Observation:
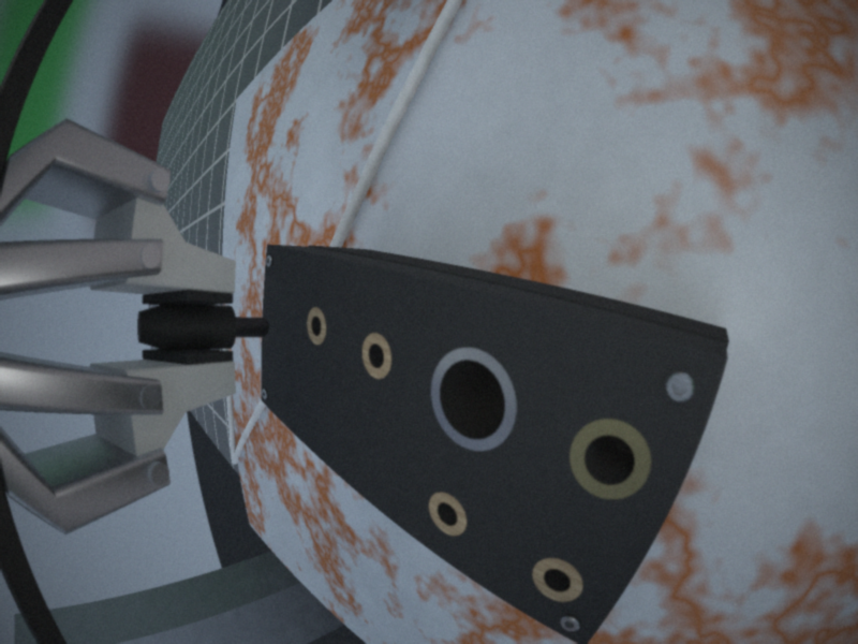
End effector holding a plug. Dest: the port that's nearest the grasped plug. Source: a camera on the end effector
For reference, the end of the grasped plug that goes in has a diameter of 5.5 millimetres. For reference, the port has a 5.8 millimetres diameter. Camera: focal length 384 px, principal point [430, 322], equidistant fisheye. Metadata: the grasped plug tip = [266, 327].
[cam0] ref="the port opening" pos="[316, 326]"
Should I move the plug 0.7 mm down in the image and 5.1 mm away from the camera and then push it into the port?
No. That move goes the wrong way. Tilt the plug's tail end 3.8° down in the image and 2.4° away from the camera, pivoting on its tip. Move the plug 0.7 mm down in the image and 5.1 mm toward the camera. Then push it straight in.
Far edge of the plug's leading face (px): [263, 327]
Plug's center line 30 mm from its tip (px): [160, 327]
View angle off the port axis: 60.2°
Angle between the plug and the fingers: 23.0°
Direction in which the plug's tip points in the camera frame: [0.65, 0.01, 0.76]
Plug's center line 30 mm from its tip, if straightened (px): [160, 335]
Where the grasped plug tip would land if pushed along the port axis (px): [307, 324]
